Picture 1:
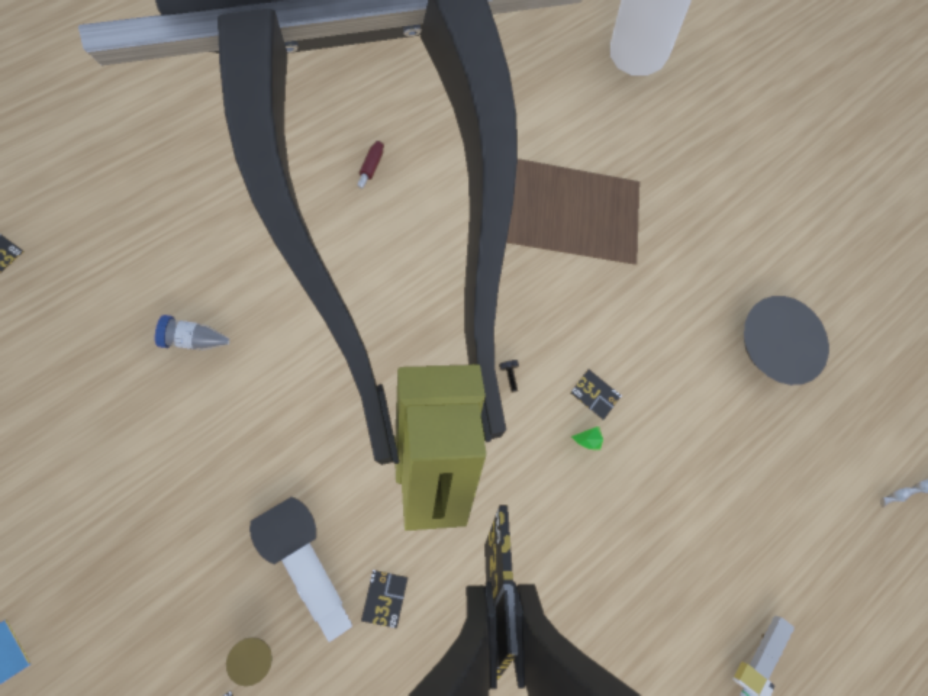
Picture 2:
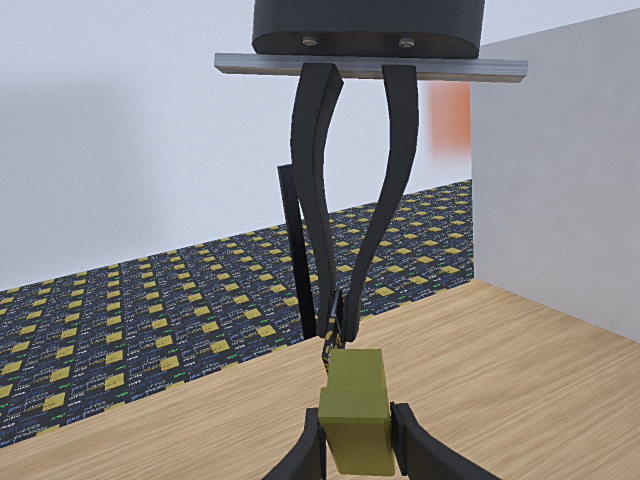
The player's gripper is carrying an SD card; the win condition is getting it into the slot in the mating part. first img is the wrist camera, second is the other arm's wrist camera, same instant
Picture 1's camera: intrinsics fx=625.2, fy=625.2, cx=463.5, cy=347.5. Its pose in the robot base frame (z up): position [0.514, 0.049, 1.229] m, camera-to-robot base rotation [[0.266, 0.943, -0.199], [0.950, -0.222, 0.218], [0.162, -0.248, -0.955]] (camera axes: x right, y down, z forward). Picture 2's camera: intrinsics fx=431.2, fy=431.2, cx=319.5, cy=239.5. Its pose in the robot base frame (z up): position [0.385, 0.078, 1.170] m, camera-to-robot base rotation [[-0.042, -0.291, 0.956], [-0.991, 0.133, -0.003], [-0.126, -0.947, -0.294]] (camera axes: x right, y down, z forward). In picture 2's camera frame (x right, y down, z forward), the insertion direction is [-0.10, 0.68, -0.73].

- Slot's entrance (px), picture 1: [442, 497]
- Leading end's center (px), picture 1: [495, 525]
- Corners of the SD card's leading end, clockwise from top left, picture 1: [499, 504], [508, 504], [492, 544], [484, 544]
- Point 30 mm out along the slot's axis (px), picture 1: [456, 629]
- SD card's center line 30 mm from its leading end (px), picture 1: [502, 658]
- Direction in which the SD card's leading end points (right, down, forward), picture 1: [-0.02, -0.78, 0.63]
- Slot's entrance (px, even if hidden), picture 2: [362, 379]
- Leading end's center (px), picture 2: [329, 374]
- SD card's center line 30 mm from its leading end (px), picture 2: [342, 311]
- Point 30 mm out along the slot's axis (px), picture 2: [364, 311]
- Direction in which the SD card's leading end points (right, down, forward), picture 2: [-0.20, 0.68, -0.70]
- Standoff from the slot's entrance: 5.4 mm
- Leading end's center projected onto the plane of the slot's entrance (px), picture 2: [328, 387]
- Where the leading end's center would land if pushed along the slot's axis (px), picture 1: [492, 505]

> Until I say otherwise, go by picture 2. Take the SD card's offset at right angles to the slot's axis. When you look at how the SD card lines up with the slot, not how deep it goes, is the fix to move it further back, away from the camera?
No

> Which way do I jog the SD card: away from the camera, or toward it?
toward

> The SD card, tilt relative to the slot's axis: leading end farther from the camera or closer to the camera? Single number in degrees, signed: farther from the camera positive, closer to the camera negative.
1

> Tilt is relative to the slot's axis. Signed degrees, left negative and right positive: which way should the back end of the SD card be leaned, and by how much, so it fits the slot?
-6°

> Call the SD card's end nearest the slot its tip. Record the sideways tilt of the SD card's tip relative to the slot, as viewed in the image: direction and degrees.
Left, 6°

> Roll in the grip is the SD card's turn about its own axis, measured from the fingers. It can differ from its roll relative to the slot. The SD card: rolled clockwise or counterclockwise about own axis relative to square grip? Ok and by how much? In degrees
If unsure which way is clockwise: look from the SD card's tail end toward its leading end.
Clockwise, 8 deg
